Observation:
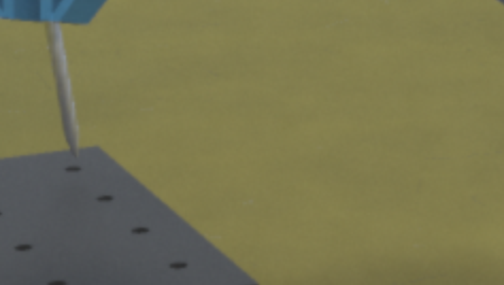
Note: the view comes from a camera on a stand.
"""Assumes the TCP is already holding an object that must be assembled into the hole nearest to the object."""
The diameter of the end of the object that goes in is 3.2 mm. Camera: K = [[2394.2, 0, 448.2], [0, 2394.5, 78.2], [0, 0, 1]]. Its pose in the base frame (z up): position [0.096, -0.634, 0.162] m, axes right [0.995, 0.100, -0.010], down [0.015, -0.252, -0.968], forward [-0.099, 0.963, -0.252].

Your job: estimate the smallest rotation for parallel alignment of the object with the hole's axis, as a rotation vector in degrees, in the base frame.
[2, 8, 0]
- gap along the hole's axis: 3 mm
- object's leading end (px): (76, 157)
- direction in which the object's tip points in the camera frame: [0.14, 0.97, 0.21]
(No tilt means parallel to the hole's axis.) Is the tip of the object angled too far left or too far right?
Too far right
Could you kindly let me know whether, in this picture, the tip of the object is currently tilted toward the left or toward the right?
The tip is tilted toward the right.
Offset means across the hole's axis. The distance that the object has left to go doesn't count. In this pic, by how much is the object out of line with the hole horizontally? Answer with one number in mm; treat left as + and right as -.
-1 mm
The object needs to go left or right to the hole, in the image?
Left
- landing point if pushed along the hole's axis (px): (76, 169)
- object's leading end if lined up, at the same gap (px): (72, 157)
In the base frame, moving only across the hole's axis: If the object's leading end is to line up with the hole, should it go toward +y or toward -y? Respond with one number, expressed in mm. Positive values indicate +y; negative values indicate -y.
0
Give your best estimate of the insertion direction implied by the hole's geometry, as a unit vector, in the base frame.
[0.00, 0.00, -1.00]
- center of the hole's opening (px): (73, 169)
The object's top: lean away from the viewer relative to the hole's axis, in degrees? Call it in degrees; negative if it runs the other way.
4
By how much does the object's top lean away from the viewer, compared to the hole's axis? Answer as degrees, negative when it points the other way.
4
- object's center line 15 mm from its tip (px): (63, 87)
